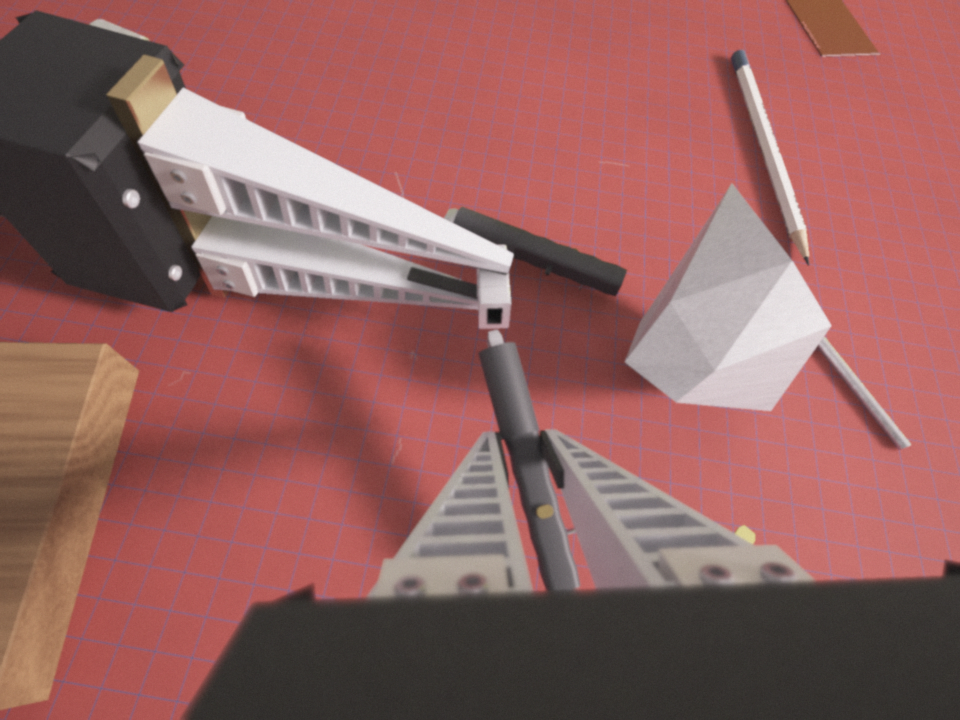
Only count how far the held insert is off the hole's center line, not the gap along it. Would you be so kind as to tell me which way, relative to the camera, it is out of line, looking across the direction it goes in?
Away from the camera
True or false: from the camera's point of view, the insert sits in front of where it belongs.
False
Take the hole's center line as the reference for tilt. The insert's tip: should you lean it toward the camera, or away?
away
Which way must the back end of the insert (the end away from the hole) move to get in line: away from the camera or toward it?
Toward it
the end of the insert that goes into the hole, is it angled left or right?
left
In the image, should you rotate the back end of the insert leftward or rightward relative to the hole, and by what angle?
Leftward, 12°
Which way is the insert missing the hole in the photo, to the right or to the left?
It's missing it to the left.
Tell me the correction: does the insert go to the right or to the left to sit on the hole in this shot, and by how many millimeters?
To the right, 1 millimeter
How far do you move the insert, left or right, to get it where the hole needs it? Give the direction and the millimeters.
1 mm right
